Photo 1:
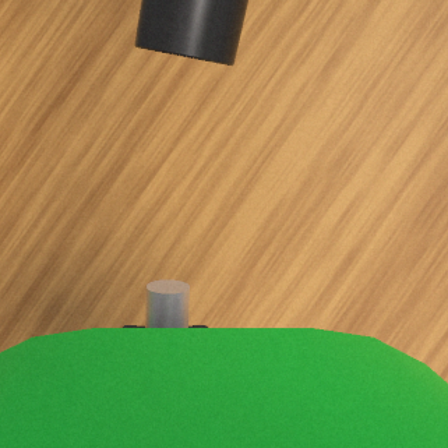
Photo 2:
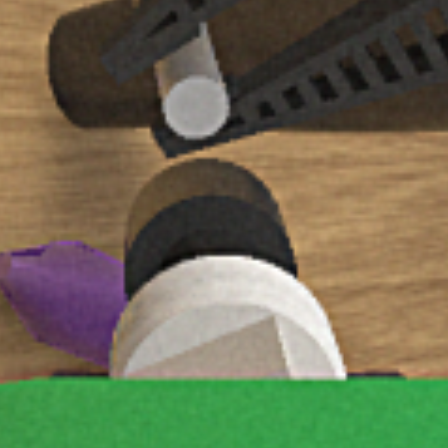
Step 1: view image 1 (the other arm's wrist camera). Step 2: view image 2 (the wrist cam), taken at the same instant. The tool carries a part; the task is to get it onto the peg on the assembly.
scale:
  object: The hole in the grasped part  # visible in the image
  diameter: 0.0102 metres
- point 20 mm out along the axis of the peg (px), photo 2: [210, 160]
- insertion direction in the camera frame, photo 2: [-0.05, -0.49, 0.87]

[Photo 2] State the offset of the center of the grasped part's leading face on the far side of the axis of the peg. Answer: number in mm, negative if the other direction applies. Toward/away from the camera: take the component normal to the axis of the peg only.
-2

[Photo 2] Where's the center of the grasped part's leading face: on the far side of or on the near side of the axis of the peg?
near side

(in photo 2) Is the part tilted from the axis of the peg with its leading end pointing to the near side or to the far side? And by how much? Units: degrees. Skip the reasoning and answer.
far side, 10.5°

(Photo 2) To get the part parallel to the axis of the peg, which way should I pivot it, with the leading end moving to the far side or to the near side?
near side
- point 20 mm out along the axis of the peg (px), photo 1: [169, 192]
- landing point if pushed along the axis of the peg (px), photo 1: [178, 283]
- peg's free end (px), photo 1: [168, 286]
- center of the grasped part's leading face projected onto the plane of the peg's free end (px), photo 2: [174, 103]
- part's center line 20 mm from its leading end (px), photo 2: [211, 283]
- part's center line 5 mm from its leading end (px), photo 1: [189, 27]
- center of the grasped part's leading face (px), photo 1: [183, 56]
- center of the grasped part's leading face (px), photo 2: [204, 235]
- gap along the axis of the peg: 45 mm
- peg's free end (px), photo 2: [196, 107]

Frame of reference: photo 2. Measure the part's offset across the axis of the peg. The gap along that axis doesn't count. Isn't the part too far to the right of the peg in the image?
No

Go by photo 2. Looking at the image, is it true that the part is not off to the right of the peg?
Yes
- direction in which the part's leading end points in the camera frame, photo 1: [-0.17, 0.89, 0.43]
